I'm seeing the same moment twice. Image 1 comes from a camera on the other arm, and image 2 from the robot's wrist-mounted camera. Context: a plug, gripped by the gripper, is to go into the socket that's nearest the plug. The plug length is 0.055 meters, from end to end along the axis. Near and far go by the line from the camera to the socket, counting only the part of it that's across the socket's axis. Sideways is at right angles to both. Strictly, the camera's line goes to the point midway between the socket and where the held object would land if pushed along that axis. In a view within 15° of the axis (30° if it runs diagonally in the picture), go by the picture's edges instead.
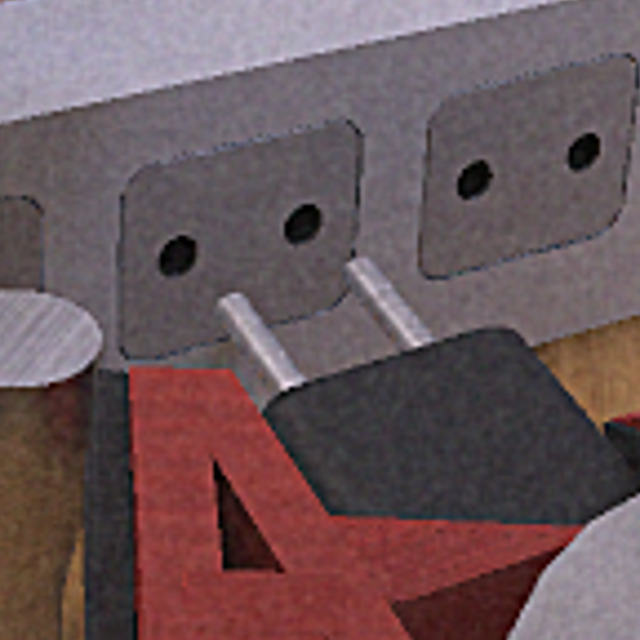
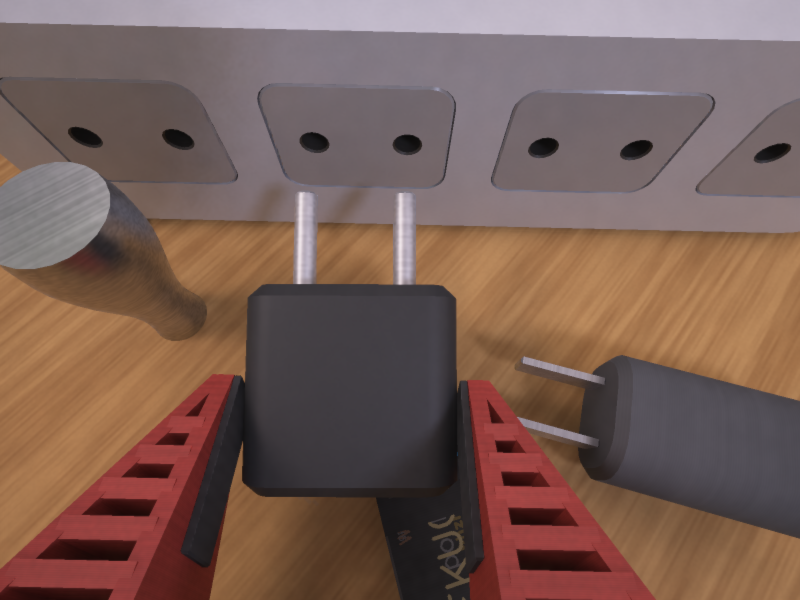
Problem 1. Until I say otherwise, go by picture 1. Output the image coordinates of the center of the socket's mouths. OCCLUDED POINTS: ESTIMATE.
(241, 240)

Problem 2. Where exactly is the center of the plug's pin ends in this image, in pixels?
(291, 284)

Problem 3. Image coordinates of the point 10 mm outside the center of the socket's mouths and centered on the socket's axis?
(284, 276)

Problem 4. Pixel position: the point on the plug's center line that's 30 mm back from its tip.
(429, 466)

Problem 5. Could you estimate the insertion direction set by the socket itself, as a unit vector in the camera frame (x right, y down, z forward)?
[-0.43, -0.35, 0.83]

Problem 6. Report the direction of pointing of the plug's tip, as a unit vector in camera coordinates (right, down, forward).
[-0.43, -0.61, 0.67]

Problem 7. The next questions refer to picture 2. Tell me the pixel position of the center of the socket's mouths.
(360, 144)

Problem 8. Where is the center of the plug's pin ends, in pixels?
(355, 193)

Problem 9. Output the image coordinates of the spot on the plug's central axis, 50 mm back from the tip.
(352, 458)

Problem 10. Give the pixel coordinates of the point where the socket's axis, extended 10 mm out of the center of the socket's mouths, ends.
(358, 184)

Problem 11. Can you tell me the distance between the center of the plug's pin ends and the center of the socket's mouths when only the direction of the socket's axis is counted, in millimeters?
12.3 mm

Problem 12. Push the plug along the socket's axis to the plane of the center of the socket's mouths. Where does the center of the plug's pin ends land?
(359, 143)

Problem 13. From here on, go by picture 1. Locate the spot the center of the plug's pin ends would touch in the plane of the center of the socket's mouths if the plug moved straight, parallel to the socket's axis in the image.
(239, 240)

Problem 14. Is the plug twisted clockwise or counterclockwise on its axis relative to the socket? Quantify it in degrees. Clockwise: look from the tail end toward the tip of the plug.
0.0 degrees

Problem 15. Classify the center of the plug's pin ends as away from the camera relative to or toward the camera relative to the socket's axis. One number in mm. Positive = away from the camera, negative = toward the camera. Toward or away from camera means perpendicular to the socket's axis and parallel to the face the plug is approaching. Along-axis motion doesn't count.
-0.4

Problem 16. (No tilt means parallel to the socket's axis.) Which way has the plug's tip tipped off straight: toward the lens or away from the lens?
Toward the lens, by 13.5°.

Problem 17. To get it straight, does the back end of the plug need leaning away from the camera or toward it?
Toward the camera

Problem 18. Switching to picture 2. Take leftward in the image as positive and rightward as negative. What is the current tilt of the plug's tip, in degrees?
3.2°

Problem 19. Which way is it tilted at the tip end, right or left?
left

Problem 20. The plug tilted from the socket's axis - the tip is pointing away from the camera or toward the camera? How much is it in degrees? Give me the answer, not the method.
toward, 17.2 degrees
